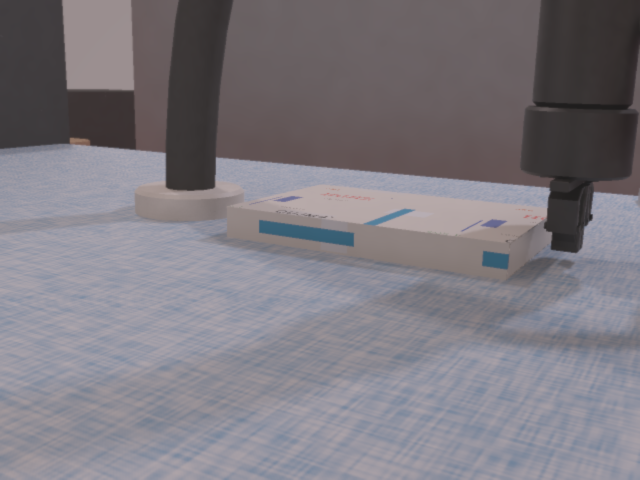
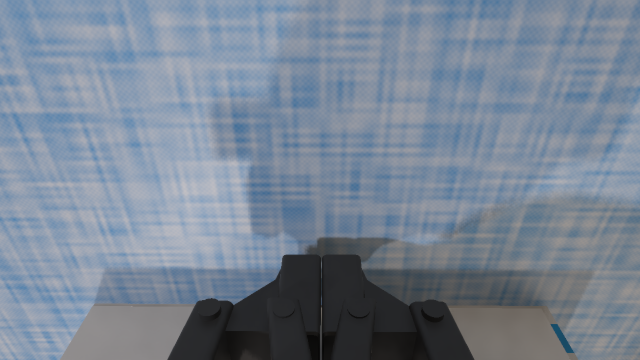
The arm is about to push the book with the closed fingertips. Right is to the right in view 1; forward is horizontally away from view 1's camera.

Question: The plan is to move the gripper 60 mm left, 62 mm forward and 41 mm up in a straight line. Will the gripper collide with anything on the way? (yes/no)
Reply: yes
